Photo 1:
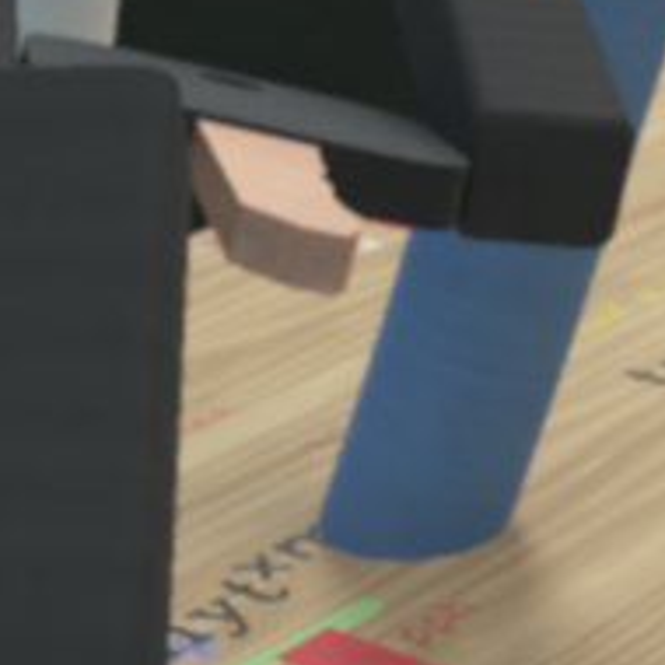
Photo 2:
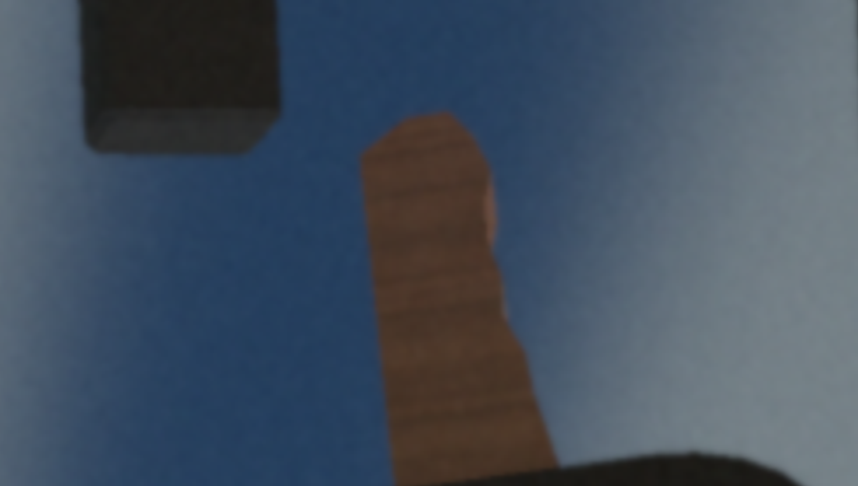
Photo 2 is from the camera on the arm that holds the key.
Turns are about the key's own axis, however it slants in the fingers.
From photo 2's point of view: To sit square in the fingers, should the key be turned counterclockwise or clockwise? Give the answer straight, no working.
clockwise
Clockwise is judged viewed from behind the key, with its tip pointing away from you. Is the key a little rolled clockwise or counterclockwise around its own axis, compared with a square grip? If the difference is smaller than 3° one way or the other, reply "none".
counterclockwise
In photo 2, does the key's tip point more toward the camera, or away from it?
away
